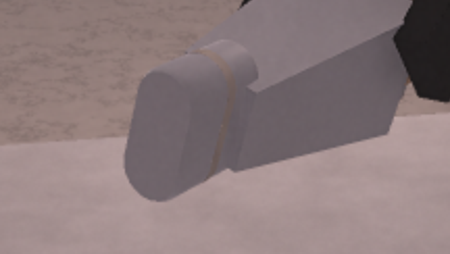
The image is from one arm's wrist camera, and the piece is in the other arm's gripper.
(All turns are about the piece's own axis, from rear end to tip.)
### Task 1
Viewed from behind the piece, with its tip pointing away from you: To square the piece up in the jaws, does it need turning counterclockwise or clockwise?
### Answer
clockwise
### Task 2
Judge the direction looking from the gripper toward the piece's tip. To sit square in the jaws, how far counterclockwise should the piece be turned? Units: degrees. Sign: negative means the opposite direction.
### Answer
-19
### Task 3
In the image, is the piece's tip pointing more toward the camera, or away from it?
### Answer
toward
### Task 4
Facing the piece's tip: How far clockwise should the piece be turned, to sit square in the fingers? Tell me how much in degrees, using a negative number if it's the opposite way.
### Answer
-19
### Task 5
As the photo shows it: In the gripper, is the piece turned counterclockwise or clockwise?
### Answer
clockwise
